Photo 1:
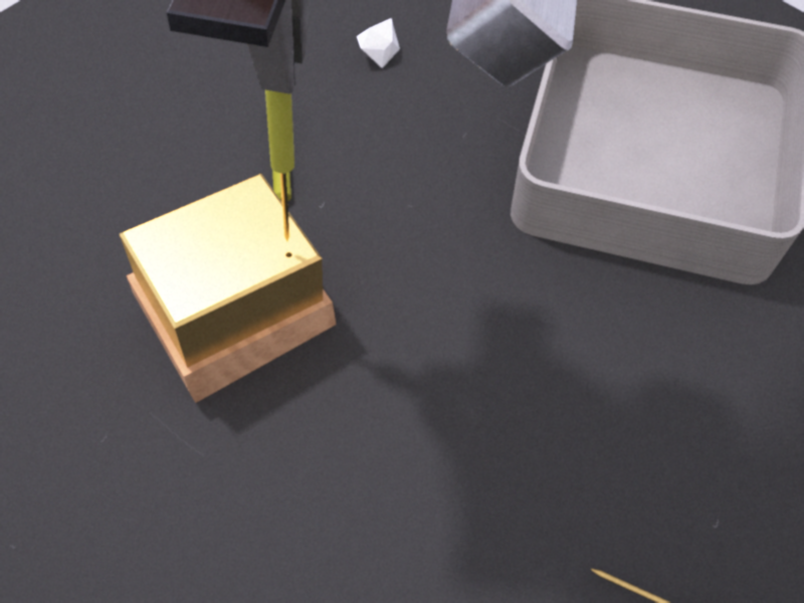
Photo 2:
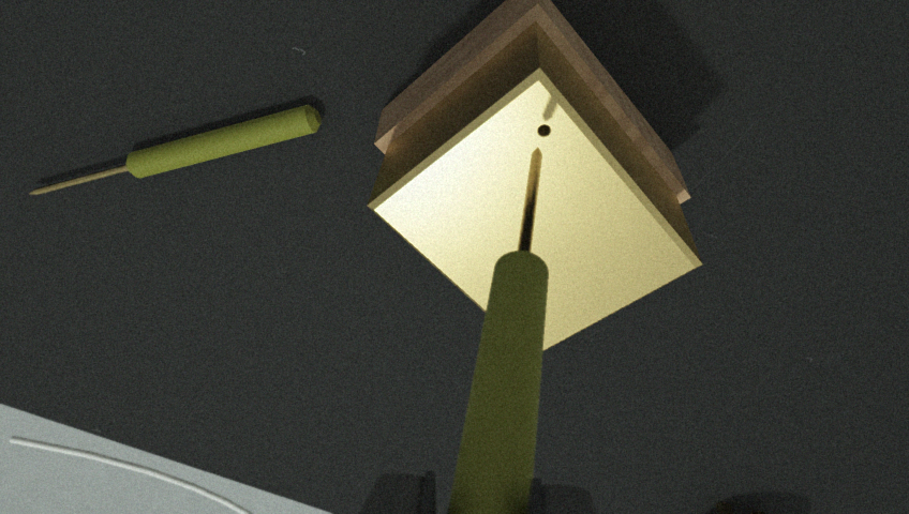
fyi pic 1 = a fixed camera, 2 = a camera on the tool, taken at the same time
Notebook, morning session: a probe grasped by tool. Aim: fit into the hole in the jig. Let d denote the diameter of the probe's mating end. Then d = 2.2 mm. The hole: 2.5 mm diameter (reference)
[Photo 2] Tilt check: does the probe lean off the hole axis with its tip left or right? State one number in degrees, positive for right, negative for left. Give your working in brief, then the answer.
Tip at [537, 147]
50 mm back along its center line: [515, 318]
If it were straight, that would be at [547, 318]
The difference has a component of 32.4 px left
At about 7.46 px/mm, that's 32.4 / 7.46 = 4.3 mm
Its back end leans asin(4.3 / 50) = 5° that way, so its tip points right
Answer: 5
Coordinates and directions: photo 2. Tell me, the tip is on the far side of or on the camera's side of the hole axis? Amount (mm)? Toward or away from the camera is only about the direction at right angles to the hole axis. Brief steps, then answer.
Photo 2: tip at [537, 147], hole at [544, 130]
Photo 1: tip at [287, 241], hole at [288, 254]
Let g be the gap along the axis, d the offset away from photo 2's camera, and s the offset to the right in photo 2
s ≈ -1.5 mm
In photo 2 it looks 3.1 mm out along the axis: 0.43 g + 0.9 d + 0.01 s = 3.1
In photo 1 it looks 5.0 mm out along the axis: 0.58 g + 0.13 d - 0.8 s = 5.0
Solving: g = 6.5 mm, d = 0.4 mm
Answer: far side, 0.4 mm
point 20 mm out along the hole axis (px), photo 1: [286, 223]
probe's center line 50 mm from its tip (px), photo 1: [281, 143]
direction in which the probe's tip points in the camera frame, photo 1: [-0.07, 0.60, 0.80]
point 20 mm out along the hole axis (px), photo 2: [547, 179]
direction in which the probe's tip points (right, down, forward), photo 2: [0.17, -0.60, 0.78]
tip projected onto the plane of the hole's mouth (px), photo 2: [537, 133]
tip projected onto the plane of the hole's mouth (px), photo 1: [288, 251]
